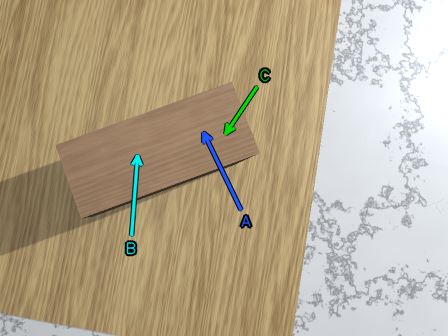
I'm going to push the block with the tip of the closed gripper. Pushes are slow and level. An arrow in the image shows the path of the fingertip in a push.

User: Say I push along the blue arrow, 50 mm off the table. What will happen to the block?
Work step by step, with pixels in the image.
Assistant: The push goes from [240, 209] to [203, 133].
In the image, it goes mostly up.
The center of mass is at [155, 156].
The push's line passes right of the center of mass.
Pushing up, right of the center of mass, turns it counterclockwise.
Answer: It slides, and turns counterclockwise by about 25° (seen from above).
